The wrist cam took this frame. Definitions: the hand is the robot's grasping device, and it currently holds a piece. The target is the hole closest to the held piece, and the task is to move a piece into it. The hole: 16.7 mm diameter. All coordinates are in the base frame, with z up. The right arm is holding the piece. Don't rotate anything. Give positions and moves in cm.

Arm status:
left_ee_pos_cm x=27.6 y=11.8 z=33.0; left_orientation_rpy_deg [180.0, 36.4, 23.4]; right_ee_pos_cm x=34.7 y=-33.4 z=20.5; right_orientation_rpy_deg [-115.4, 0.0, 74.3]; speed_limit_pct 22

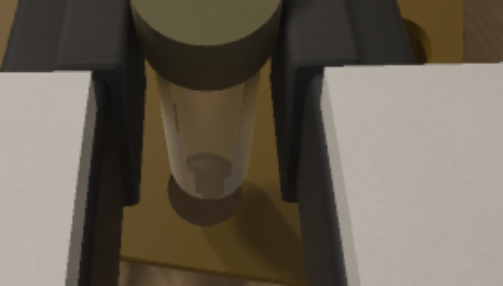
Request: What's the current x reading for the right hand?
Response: 34.7 cm
